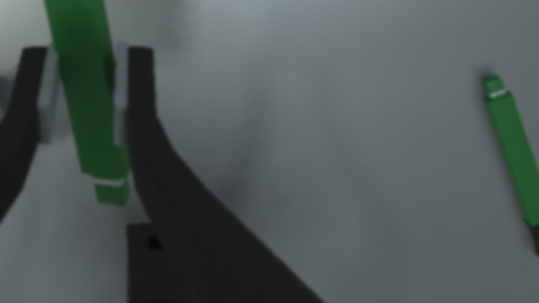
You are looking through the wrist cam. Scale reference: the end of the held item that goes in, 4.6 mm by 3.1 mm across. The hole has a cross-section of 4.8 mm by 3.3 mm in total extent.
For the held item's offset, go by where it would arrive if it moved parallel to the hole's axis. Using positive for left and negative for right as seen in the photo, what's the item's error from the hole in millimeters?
+7.6 mm
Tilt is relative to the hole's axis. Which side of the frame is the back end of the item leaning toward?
Left
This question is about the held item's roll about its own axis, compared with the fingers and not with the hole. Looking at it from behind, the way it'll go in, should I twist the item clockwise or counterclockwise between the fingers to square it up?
counterclockwise
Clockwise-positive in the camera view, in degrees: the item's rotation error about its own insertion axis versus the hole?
24°
